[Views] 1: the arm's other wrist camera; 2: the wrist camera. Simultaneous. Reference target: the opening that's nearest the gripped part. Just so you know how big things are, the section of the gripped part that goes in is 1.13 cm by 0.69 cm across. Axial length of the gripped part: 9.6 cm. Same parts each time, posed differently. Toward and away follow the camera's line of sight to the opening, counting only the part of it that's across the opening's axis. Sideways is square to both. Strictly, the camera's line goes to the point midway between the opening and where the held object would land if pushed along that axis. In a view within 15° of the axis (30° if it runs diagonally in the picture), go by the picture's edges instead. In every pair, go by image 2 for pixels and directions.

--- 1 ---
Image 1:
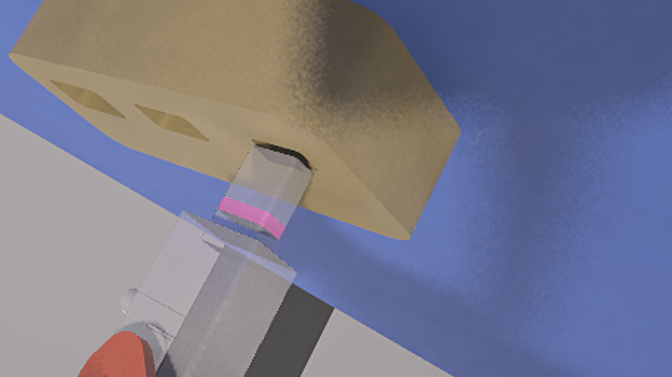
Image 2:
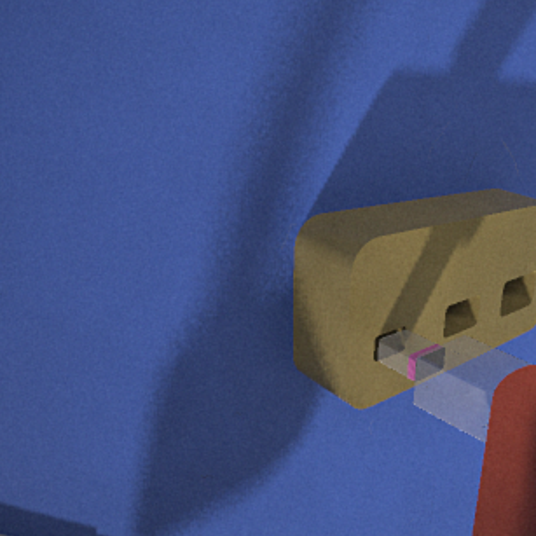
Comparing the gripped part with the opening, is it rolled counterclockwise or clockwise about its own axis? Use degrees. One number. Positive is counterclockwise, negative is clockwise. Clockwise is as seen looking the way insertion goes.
0
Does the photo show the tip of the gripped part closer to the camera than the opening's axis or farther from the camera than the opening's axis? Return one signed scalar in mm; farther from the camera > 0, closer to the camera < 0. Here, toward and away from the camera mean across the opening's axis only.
0.0

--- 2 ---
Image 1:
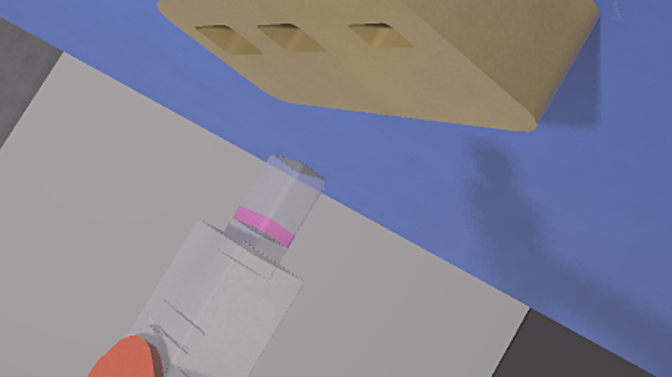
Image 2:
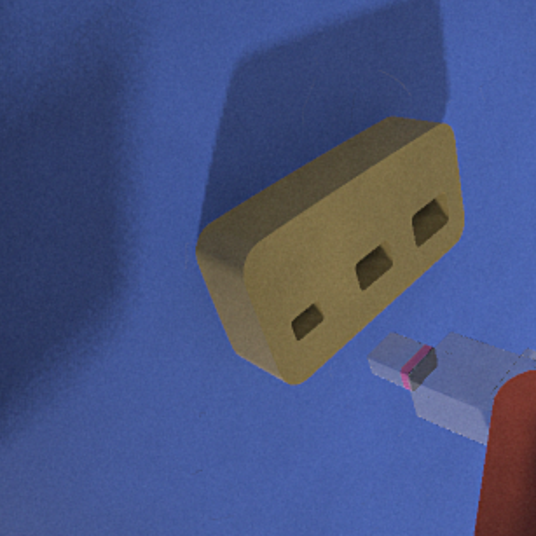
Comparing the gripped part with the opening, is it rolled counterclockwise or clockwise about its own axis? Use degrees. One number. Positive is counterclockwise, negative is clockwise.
0
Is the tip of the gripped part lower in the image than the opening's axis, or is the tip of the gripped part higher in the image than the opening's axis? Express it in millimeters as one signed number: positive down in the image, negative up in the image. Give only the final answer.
-0.1
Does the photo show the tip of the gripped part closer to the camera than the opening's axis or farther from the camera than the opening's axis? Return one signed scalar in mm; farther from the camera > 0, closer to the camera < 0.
0.2

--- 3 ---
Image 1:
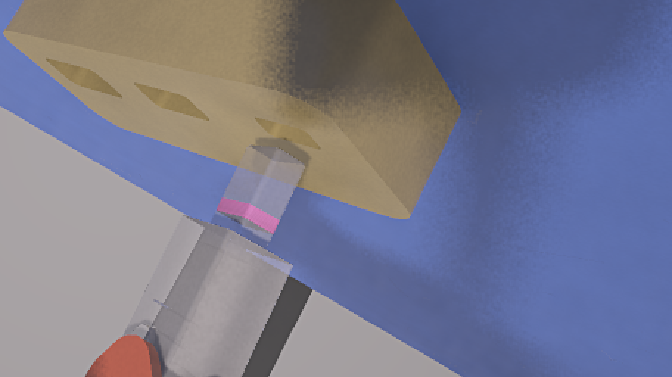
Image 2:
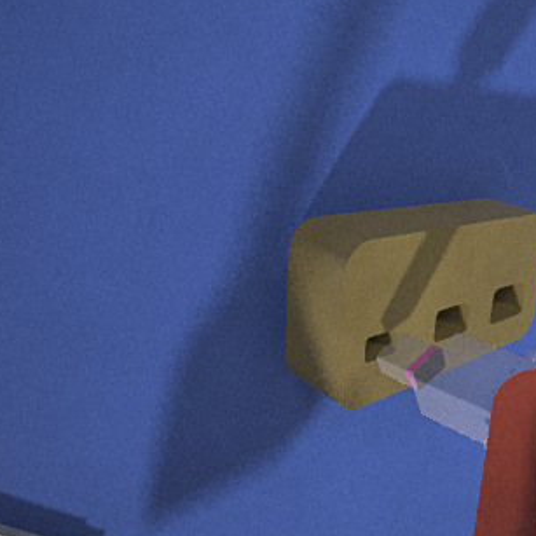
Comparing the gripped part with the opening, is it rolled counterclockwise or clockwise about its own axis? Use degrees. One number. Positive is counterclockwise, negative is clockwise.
22
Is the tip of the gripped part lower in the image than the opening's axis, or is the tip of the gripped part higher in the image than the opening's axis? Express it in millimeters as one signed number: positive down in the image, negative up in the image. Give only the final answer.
0.1
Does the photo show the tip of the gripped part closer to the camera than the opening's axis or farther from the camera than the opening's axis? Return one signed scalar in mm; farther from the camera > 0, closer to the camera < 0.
-0.1

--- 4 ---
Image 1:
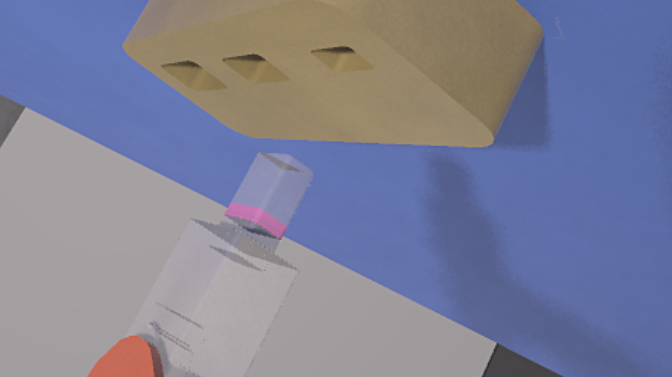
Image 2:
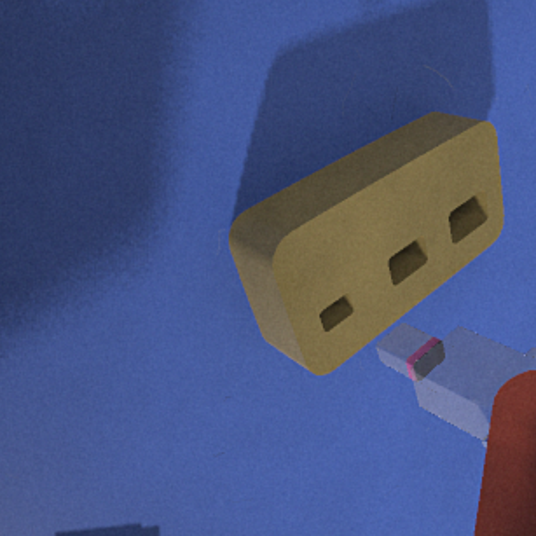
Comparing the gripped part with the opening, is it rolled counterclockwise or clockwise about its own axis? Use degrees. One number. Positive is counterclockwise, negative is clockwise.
0
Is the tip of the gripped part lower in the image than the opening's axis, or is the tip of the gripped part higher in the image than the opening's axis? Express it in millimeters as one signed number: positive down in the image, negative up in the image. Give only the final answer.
0.0
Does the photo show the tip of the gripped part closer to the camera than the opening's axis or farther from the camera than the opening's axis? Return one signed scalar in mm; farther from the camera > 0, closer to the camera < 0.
0.0

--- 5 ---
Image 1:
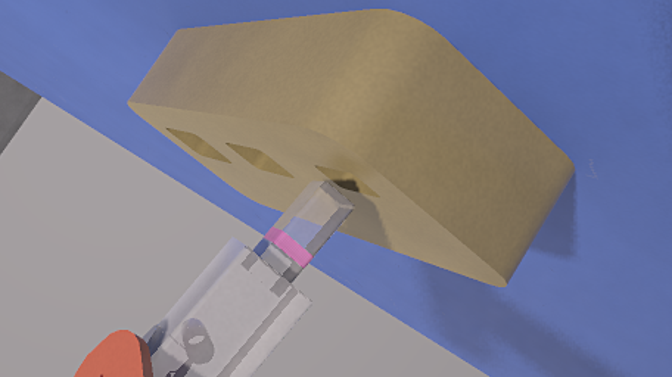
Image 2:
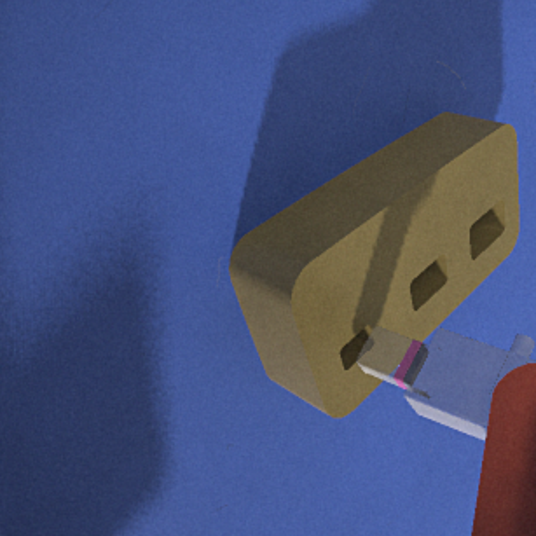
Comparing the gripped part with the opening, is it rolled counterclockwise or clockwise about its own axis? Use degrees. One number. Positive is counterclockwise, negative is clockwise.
21
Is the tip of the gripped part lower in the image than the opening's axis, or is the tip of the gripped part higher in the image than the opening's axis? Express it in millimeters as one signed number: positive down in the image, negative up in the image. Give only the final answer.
-1.2
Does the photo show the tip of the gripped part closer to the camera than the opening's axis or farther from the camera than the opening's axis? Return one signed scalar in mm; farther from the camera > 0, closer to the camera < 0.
0.8
